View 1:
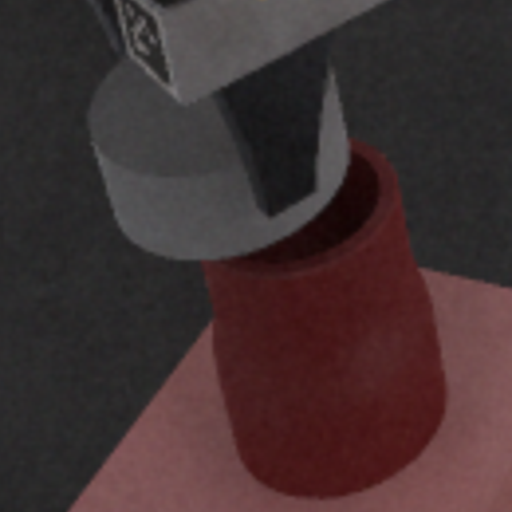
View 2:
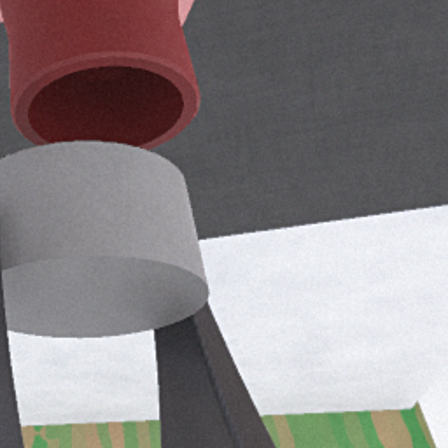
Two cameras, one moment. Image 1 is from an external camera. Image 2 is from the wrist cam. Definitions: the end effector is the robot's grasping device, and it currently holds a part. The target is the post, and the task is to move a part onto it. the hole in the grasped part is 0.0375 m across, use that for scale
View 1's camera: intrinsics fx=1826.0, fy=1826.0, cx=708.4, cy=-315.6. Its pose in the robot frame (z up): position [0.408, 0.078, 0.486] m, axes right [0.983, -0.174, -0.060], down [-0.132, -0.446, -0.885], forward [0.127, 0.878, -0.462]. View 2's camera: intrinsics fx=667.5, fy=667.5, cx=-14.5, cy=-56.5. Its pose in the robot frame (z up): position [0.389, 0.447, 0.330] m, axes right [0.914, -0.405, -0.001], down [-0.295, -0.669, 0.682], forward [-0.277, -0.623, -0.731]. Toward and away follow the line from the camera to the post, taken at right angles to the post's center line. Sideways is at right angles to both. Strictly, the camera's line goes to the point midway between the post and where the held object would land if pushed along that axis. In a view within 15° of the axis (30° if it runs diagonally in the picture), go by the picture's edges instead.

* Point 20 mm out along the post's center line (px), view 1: (277,114)
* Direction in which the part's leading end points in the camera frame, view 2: [0.00, -0.70, 0.71]
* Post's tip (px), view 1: (296,201)
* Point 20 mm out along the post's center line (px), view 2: (120,214)
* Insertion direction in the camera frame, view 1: [0.06, 0.89, 0.46]
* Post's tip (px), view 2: (104,112)
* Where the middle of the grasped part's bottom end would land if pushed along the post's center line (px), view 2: (69,134)
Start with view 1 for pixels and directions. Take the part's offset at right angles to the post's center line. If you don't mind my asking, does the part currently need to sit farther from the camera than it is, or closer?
farther
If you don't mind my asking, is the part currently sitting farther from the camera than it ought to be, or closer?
closer
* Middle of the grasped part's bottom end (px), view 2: (75,194)
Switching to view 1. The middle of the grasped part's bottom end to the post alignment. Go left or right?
Right
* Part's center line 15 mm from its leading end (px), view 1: (215,107)
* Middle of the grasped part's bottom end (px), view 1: (232,173)
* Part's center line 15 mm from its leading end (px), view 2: (84,279)
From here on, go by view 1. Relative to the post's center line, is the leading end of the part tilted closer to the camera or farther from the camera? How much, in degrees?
Farther, 1°
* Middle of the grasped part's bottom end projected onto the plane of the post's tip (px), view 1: (245,228)
